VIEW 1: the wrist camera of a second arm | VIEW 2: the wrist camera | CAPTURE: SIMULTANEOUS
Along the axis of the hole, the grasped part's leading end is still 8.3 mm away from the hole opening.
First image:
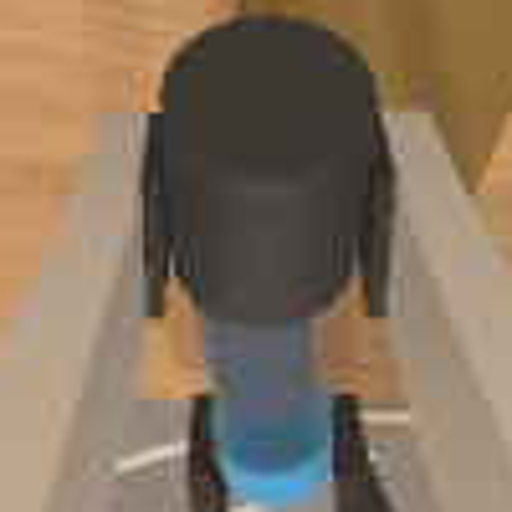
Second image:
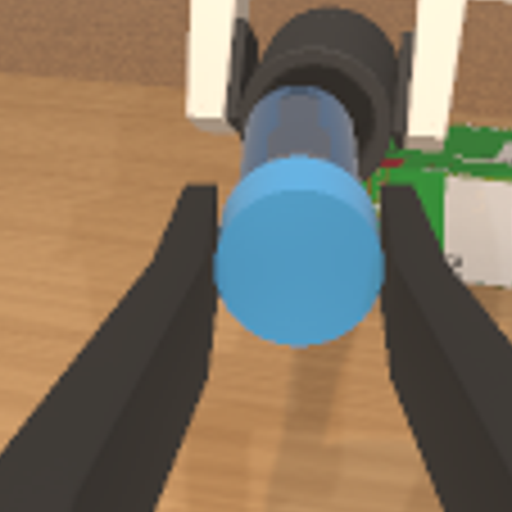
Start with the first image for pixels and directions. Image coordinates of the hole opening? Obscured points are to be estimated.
(263, 248)

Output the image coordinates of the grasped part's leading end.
(249, 279)

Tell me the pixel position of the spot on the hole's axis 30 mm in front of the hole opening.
(259, 351)

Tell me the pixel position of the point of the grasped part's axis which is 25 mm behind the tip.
(262, 361)

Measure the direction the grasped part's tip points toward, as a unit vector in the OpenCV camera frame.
[-0.10, -0.62, -0.78]

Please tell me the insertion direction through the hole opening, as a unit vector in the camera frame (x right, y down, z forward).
[0.00, -0.62, -0.79]

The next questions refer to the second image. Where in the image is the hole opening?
(315, 124)

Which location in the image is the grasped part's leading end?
(299, 137)

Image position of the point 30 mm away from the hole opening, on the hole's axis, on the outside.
(297, 178)

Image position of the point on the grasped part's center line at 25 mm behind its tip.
(299, 184)

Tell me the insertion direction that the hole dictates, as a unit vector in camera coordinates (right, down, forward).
[0.10, -0.33, 0.94]

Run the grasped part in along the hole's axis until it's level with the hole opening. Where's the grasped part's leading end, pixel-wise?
(304, 123)

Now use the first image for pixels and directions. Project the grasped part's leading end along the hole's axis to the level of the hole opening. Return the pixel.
(249, 248)

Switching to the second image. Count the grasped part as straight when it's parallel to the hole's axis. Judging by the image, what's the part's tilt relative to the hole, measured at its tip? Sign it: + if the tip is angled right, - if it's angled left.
-5°

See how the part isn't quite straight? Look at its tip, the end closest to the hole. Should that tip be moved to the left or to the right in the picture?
Right

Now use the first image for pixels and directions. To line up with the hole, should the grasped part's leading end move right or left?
right
